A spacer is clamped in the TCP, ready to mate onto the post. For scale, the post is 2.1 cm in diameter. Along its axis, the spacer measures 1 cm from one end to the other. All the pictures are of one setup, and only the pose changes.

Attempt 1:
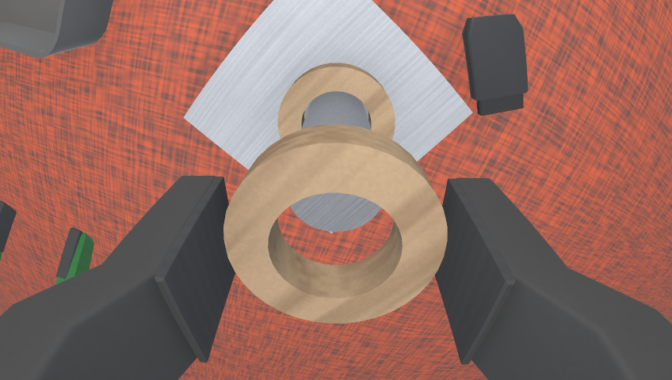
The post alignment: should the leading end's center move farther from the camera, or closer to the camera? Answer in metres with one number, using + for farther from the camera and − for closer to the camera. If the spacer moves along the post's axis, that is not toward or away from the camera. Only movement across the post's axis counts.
-0.003
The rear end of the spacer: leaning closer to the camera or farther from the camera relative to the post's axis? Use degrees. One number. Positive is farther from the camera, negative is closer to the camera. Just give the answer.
-3

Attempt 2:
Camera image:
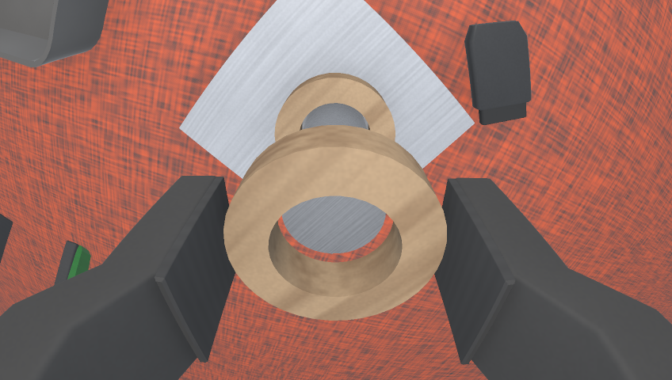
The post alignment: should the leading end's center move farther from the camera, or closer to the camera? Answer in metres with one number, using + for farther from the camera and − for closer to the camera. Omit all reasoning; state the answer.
0.000
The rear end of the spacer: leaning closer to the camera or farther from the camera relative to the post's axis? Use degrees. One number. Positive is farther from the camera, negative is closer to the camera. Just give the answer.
0

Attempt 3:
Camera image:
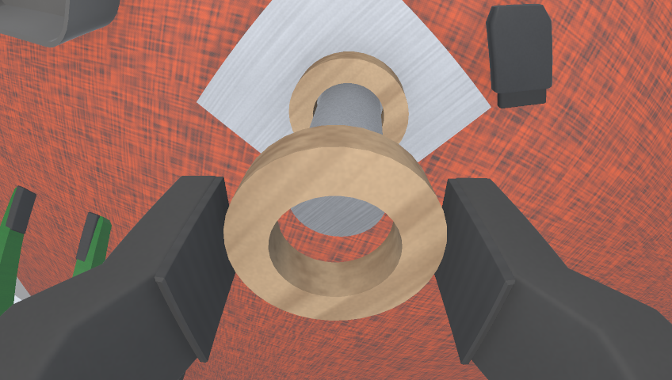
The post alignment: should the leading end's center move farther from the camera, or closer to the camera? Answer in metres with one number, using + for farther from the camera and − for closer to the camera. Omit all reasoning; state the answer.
0.000
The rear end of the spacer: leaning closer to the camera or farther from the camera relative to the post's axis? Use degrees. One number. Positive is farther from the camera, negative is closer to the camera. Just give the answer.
-8

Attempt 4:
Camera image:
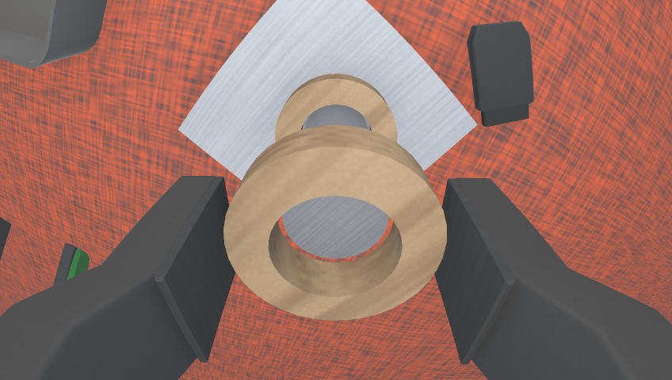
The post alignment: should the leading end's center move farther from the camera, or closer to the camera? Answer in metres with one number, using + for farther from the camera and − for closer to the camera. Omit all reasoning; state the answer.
0.000
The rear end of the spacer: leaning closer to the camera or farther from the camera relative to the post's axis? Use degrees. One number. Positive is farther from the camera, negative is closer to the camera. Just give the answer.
0

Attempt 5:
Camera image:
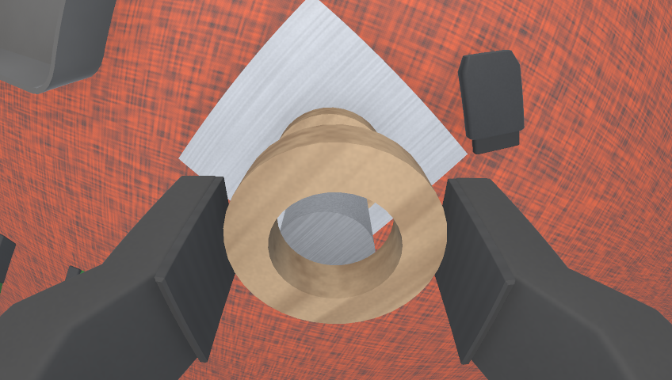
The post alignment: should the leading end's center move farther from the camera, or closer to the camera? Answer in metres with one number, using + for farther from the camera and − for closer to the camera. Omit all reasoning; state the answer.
+0.009
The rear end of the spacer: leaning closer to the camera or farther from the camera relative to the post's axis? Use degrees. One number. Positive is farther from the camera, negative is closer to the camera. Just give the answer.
0

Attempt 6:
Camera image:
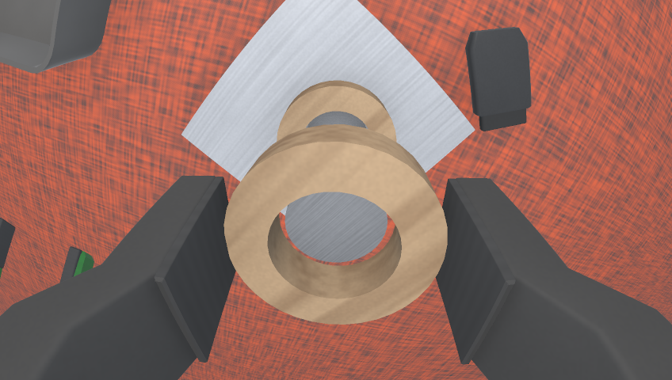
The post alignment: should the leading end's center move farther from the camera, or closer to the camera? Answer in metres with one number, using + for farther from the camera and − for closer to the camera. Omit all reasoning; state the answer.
+0.002
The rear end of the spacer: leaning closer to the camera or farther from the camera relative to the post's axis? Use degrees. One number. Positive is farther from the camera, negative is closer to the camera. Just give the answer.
-3

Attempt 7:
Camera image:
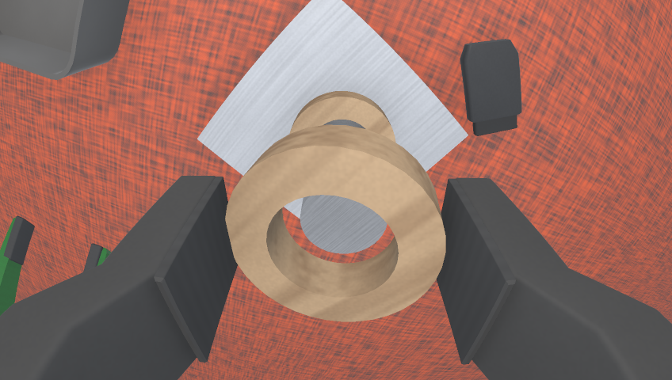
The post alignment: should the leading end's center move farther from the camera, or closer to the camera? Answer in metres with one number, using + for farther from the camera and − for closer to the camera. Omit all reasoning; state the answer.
+0.008
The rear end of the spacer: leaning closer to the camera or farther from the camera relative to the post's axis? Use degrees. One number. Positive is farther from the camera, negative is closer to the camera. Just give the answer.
-1

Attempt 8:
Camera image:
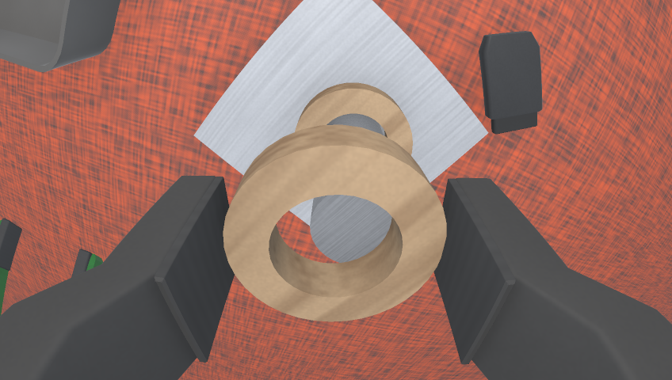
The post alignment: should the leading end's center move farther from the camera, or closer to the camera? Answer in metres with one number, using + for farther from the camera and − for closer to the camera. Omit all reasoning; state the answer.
+0.003
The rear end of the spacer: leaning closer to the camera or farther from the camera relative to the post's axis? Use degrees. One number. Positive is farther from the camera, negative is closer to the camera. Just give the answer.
-1
